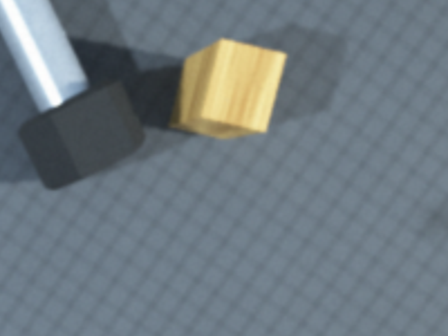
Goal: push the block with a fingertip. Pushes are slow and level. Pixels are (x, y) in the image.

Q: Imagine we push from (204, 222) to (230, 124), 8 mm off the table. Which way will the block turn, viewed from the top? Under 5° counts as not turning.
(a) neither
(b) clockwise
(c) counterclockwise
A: c
